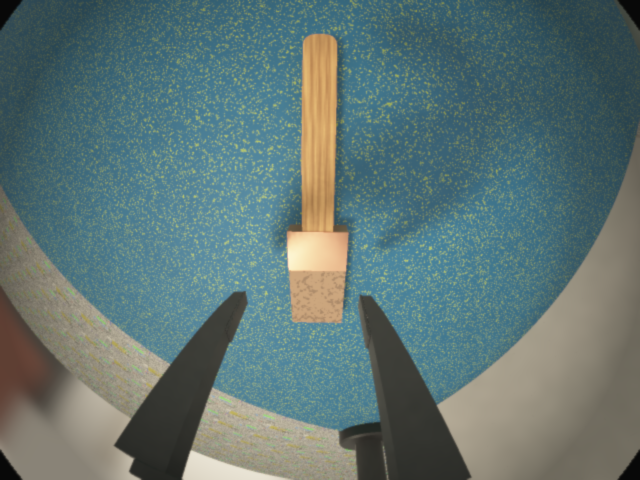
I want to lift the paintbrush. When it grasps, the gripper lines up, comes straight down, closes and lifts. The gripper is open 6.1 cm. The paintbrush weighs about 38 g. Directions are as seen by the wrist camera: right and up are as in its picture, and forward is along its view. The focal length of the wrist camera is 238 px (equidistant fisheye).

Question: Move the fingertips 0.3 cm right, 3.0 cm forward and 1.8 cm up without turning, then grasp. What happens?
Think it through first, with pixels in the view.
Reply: Open fingertips: [263, 260] and [356, 262]
Their height above the table: 0.5 cm
Way in: clear.
The fingers overlap it by 0.8 cm from their tips.
Width at the pads: 3.5 cm
Once gripped, the pads press on it head-on.
Weight: about 38 g
Center of mass: [318, 216], 3.2 cm horizontally from the middle of where it's gripped
The pads can hold that.
Answer: It's held firmly, and lifts cleanly.
